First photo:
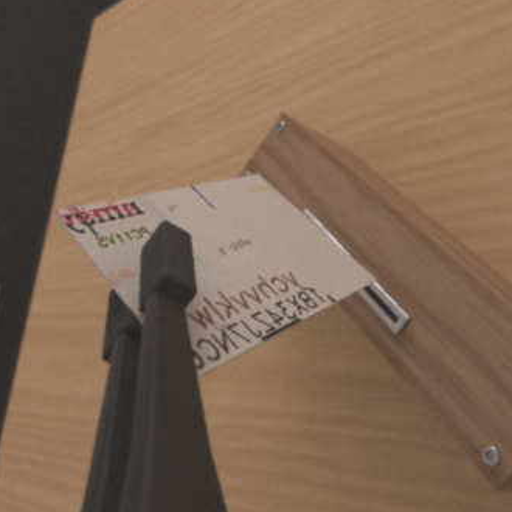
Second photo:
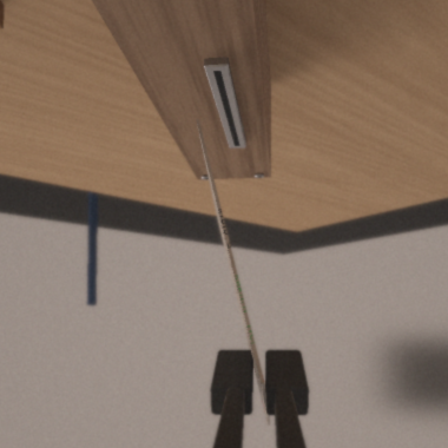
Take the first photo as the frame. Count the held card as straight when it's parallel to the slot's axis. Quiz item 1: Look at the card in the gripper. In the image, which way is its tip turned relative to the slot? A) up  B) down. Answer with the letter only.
A
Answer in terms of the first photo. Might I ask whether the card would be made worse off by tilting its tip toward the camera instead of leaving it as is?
No
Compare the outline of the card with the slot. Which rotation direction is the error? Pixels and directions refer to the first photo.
Clockwise
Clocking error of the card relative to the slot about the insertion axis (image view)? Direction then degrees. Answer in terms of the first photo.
CW 3.4 deg
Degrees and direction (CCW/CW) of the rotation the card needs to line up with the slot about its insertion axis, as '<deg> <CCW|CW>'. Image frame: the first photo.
3.4 CCW
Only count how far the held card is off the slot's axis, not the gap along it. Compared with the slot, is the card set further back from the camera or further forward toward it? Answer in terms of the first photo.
Further back
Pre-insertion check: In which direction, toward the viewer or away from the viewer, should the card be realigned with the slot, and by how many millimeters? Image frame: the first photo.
Toward the viewer, 2 mm
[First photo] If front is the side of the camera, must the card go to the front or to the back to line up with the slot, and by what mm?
To the front, 2 mm.
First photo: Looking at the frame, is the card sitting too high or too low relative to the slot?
Too high
